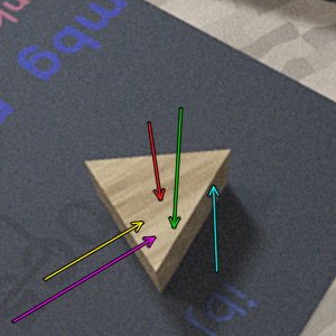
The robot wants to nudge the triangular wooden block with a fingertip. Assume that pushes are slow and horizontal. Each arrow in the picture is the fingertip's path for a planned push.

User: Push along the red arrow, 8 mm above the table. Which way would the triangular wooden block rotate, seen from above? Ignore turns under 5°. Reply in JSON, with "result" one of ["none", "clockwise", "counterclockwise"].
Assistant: {"result": "none"}
